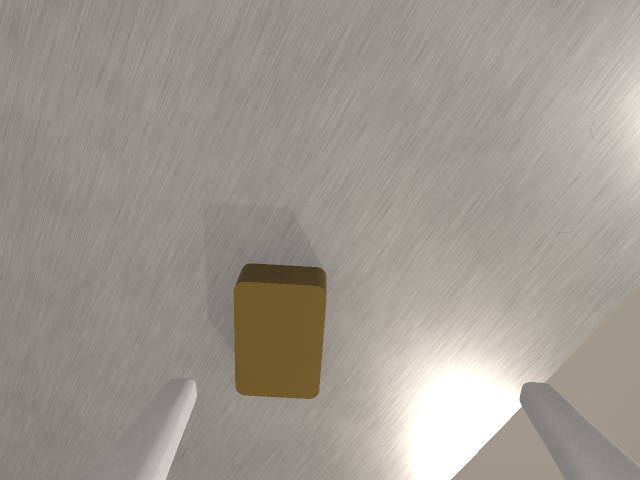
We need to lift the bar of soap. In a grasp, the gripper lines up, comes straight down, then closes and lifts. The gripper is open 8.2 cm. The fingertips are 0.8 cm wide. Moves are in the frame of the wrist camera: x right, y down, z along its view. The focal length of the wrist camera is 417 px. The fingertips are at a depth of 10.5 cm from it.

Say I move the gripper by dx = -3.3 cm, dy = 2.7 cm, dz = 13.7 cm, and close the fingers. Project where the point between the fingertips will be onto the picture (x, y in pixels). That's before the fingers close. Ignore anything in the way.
[280, 351]

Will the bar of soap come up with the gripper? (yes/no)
yes
